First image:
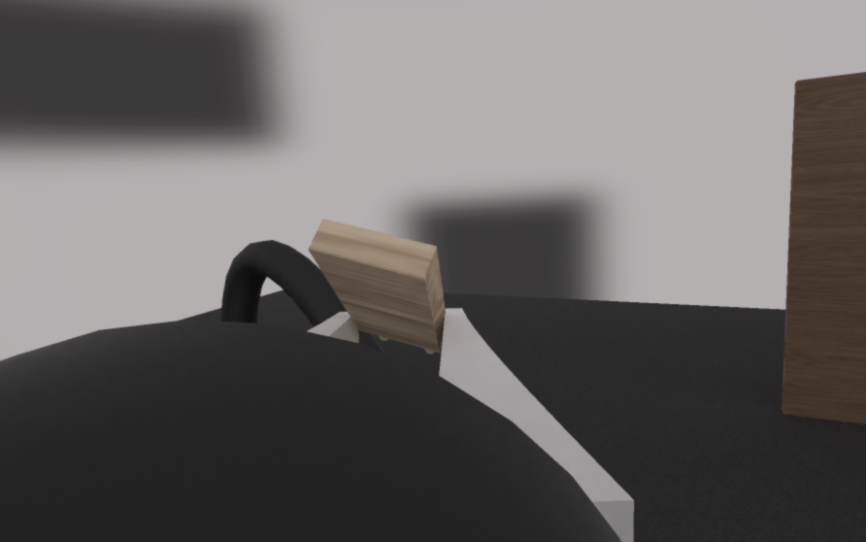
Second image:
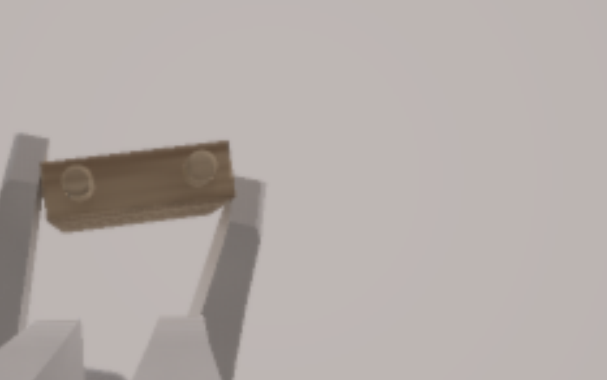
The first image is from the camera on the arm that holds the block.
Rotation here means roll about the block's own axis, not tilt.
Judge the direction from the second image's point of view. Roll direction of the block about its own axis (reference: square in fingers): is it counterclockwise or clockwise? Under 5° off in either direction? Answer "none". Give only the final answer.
Counterclockwise
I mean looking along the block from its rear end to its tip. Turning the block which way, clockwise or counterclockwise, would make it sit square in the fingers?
Counterclockwise
